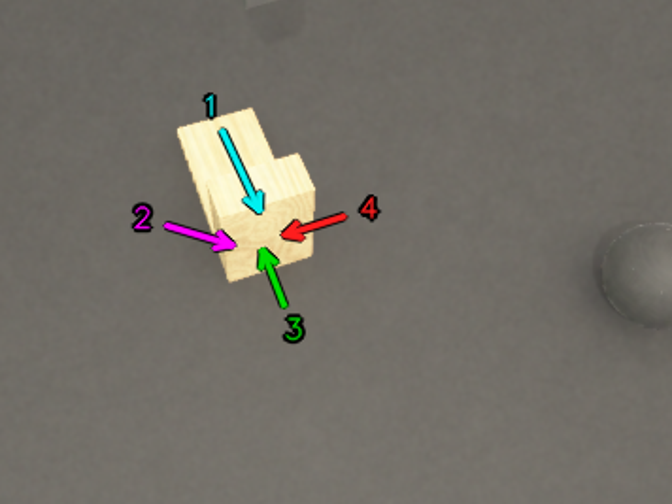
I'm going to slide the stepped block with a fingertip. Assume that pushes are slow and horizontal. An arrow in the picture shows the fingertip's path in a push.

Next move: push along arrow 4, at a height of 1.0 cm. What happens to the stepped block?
It slides, and turns clockwise by about 20° (seen from above).
